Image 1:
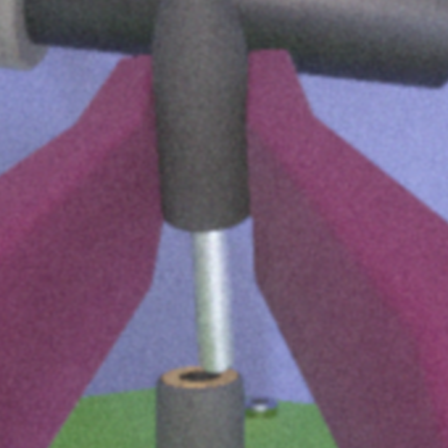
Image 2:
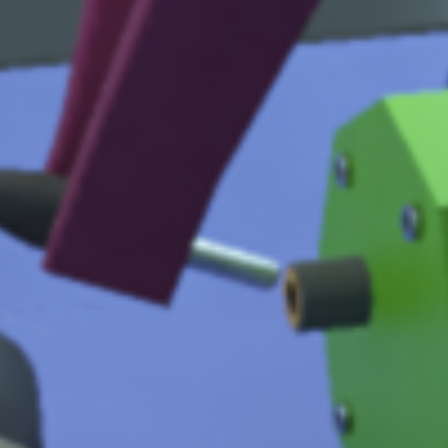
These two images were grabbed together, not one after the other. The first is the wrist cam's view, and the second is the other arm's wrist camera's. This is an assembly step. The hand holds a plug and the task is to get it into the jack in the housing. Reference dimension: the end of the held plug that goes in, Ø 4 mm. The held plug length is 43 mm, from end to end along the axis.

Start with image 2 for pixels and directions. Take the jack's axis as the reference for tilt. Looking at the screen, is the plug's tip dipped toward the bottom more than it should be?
Yes
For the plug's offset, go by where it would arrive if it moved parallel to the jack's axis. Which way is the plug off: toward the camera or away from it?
Away from the camera, 1.2 mm.
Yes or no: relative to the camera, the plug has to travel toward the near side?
Yes
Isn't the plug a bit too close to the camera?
No
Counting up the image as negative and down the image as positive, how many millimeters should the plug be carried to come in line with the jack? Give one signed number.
+2.8 mm
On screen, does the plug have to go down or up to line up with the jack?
Down
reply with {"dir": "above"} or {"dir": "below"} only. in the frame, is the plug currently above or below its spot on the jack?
{"dir": "above"}
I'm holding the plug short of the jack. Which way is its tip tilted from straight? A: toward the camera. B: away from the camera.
B
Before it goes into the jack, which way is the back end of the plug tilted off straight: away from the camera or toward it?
The back end is tilted 8° toward the camera.
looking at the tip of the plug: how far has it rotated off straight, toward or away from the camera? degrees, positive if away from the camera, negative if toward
+8°
